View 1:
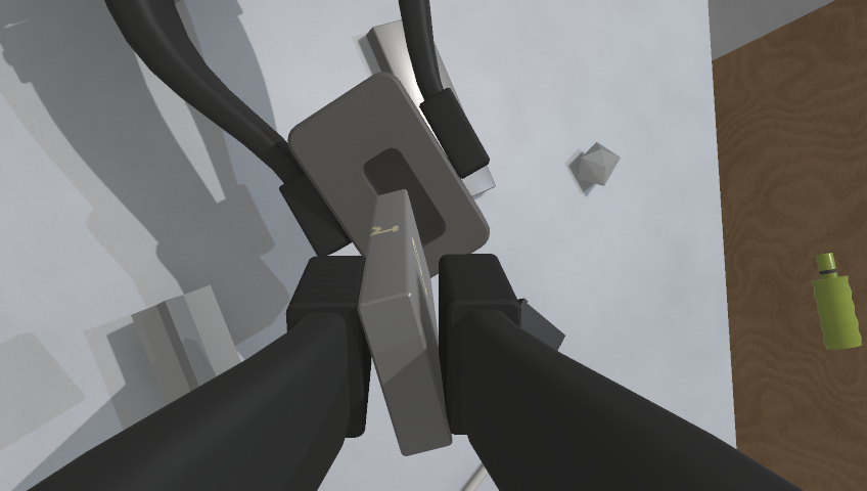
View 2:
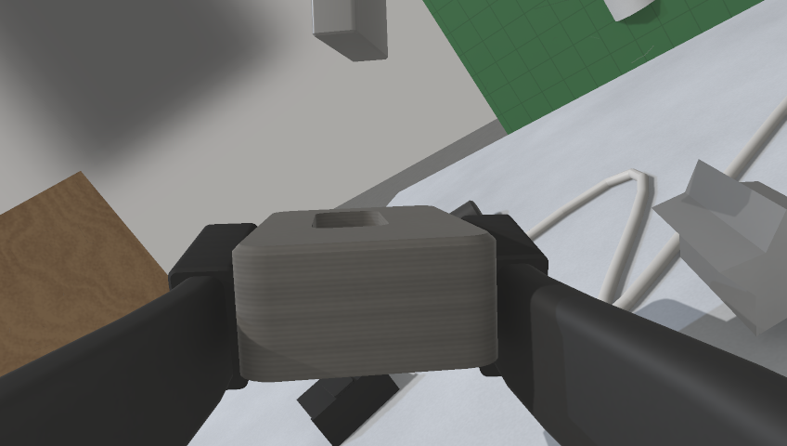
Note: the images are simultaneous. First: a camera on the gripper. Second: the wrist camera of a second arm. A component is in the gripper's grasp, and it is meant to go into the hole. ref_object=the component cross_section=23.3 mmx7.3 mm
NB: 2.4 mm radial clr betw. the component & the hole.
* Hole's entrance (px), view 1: (404, 199)
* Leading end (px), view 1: (404, 239)
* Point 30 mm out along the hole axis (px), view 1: (402, 220)
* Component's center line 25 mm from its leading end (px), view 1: (404, 271)
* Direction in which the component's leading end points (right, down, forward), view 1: [-0.05, -0.28, 0.96]
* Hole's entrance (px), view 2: (348, 218)
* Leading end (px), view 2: (353, 48)
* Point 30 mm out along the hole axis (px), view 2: (340, 40)
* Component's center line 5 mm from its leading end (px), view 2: (352, 19)
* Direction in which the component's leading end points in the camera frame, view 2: [0.03, 1.00, 0.08]
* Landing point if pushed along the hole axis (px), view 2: (360, 215)
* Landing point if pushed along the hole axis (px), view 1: (405, 216)
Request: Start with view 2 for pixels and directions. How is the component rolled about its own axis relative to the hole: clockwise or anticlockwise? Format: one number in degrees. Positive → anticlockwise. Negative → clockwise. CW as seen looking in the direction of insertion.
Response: -18
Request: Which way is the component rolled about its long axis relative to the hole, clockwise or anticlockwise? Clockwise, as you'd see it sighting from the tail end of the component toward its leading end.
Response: Clockwise
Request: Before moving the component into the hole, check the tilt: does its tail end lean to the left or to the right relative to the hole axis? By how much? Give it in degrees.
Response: 0 deg
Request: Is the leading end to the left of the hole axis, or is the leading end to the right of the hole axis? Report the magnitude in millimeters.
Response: 2.2 mm right
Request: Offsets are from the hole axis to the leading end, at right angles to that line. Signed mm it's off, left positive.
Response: -2.2 mm
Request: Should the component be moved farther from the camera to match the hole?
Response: No
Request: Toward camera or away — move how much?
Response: 4.2 mm toward the camera.
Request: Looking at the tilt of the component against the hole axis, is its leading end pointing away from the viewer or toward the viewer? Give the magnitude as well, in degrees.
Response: 2 deg toward
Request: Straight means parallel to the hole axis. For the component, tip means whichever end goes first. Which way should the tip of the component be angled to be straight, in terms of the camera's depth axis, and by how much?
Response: Away from the camera, 2°
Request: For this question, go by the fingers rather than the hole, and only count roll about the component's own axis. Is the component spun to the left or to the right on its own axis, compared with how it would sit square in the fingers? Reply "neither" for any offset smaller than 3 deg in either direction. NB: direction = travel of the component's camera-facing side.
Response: Right
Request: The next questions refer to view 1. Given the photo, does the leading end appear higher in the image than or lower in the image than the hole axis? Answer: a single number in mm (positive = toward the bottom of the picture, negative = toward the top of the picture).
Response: 4.7
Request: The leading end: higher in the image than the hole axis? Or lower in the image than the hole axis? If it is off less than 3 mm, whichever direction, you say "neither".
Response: Lower
